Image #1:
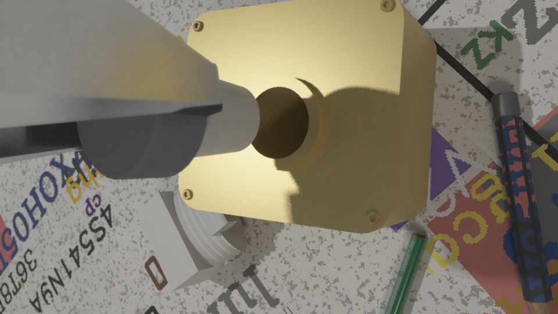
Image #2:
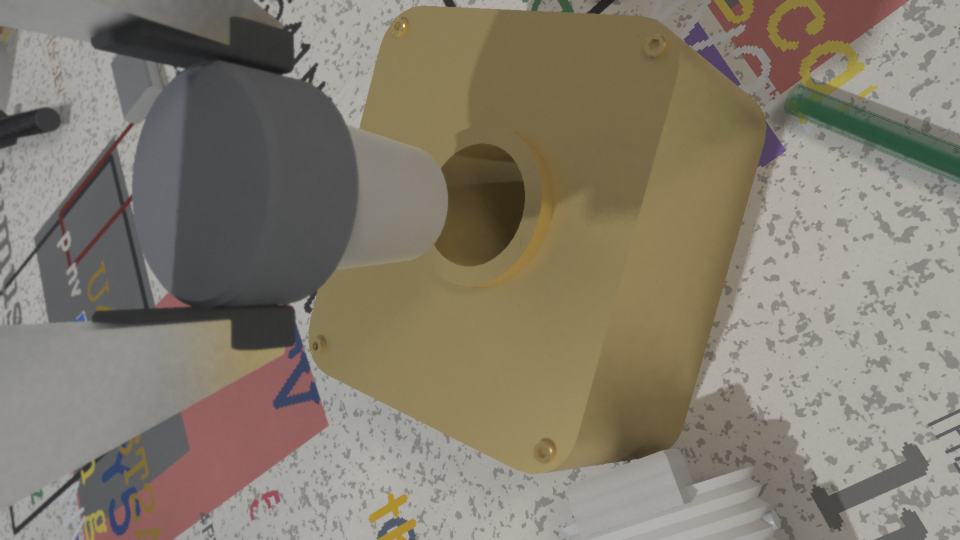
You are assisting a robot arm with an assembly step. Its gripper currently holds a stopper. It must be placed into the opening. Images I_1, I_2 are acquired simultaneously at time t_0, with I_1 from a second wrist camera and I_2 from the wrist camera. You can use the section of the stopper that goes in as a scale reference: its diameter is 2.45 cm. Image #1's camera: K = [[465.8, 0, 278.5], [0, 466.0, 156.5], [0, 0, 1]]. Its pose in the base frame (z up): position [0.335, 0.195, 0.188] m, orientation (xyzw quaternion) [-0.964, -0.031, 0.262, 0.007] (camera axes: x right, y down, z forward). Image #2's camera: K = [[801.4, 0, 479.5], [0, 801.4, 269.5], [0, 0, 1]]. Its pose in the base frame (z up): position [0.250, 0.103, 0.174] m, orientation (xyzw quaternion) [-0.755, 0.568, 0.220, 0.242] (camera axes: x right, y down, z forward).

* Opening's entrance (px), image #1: (276, 122)
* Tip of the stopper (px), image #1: (234, 118)
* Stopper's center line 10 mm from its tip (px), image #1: (211, 116)
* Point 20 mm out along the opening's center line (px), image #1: (243, 116)
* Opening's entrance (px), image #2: (473, 204)
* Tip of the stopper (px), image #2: (403, 203)
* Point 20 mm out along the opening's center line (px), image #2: (405, 184)
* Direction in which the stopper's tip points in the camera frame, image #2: [0.60, 0.00, 0.80]
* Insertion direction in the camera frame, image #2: [0.61, 0.12, 0.79]
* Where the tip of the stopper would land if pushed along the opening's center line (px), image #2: (471, 221)
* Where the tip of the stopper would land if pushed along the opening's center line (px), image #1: (268, 124)
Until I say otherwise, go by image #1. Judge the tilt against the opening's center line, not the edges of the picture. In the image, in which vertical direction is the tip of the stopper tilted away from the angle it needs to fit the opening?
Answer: Up
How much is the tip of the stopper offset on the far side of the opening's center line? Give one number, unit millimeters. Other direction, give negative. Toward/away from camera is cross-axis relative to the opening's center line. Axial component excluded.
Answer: 3.2
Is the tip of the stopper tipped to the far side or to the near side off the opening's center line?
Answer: Near side
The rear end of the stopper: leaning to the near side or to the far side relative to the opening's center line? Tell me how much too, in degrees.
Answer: 6.2° to the far side
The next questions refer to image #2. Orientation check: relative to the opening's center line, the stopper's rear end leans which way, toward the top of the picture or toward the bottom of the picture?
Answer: Down
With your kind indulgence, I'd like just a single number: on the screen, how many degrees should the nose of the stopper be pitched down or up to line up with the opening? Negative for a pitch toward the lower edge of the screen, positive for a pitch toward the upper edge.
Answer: -6.5°
